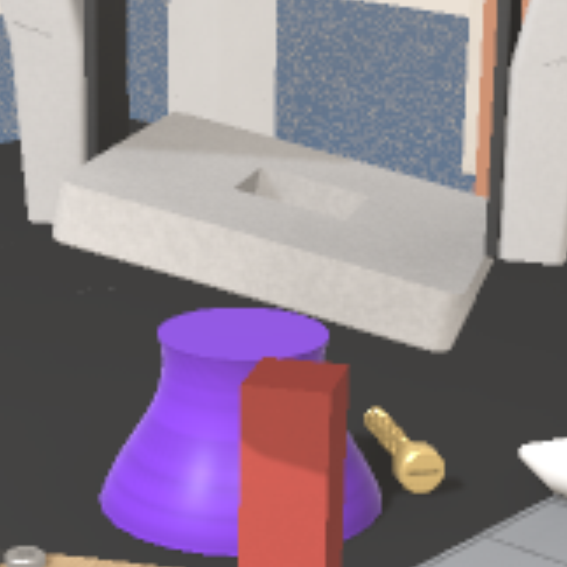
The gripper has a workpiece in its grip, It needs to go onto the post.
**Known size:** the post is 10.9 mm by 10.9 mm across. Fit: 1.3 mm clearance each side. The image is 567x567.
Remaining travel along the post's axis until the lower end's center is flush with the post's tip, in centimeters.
1.61 cm
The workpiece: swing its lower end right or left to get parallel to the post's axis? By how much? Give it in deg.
Right, 12°
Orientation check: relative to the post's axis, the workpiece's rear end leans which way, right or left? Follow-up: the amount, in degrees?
Right, 12°
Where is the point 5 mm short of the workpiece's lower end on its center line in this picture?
(299, 206)
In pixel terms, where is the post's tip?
(295, 374)
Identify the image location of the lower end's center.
(289, 246)
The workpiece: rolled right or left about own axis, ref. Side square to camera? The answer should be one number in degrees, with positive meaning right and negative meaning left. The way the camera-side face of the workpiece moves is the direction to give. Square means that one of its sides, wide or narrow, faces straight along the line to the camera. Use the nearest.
-9
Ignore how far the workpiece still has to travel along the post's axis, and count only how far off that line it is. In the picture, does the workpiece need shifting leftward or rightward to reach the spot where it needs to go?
It needs shifting rightward.
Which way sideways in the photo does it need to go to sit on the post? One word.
right
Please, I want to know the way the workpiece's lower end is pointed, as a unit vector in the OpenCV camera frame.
[-0.22, 0.88, 0.42]
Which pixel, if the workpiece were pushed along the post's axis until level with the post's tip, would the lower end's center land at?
(286, 375)
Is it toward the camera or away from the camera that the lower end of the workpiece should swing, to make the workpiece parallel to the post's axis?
Toward
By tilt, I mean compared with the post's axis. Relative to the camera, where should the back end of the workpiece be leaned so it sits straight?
Away from the camera
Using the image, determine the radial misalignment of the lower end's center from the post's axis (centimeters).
0.12 cm
